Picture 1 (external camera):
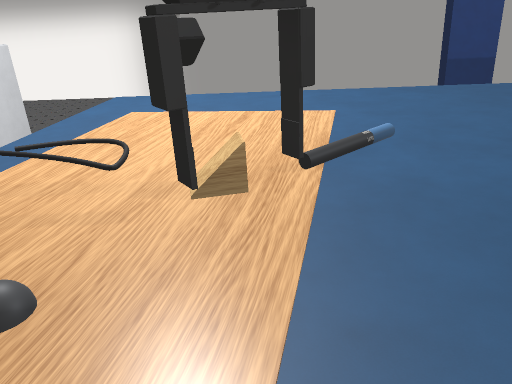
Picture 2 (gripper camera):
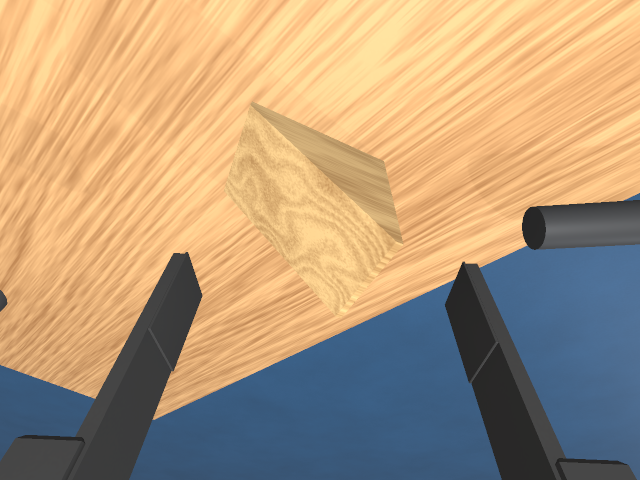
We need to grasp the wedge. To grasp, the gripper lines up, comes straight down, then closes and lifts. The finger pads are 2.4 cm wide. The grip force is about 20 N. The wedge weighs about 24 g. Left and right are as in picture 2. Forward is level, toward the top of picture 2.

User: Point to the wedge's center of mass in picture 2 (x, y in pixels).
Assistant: [317, 205]
